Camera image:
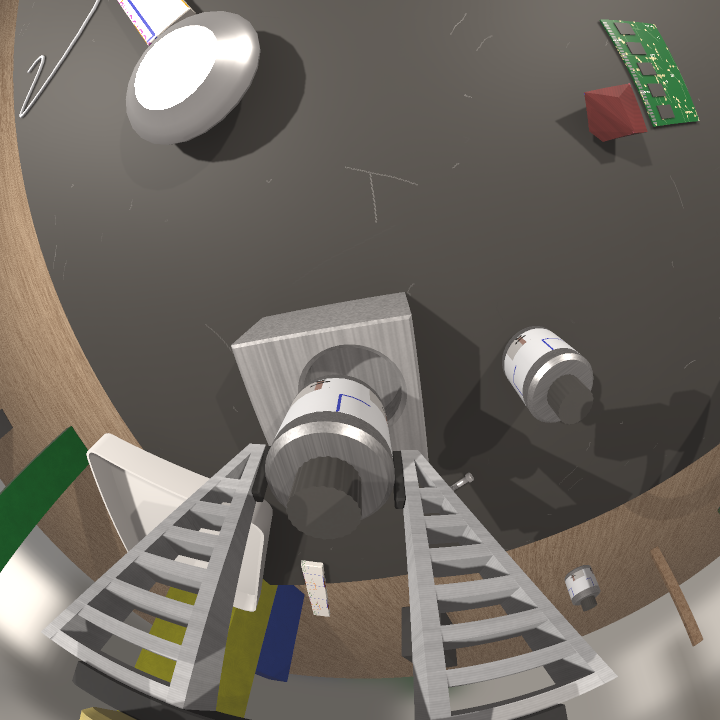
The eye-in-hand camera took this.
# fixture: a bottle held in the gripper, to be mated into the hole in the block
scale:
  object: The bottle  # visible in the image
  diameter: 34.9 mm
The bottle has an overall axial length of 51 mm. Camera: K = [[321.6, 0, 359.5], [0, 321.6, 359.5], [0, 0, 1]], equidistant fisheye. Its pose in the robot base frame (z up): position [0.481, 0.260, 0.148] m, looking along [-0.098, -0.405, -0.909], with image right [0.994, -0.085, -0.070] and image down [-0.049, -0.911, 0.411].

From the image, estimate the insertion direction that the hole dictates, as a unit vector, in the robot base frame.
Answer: [0.00, 0.00, -1.00]
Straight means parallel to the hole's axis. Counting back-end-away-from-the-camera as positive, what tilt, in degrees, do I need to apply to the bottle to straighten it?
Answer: 9 degrees
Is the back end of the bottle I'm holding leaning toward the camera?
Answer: Yes.
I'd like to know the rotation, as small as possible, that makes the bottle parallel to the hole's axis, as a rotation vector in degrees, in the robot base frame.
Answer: [8, -4, 0]
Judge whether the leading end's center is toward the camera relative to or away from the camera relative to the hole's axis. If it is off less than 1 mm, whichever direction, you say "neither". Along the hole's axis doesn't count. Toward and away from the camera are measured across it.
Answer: Away
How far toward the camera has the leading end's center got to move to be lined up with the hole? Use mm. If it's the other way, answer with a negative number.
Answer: 3.1
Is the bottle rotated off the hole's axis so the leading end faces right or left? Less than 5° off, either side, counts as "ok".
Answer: ok
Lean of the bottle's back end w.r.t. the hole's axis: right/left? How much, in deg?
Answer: 2° right
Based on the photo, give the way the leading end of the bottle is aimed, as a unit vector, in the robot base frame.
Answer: [-0.07, -0.14, -0.99]
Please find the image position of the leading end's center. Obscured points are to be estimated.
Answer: (338, 417)
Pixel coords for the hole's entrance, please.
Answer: (351, 395)
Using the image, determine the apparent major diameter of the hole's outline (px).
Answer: 99
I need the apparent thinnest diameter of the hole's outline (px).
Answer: 85
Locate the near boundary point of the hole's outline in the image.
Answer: (361, 350)
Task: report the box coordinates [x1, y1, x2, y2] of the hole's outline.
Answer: [303, 349, 401, 435]
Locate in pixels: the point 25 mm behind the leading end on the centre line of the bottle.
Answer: (332, 454)
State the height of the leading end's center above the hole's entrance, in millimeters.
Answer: 12.0
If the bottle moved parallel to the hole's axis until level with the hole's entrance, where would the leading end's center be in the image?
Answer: (342, 400)
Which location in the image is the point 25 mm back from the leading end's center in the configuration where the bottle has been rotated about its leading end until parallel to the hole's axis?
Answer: (328, 463)
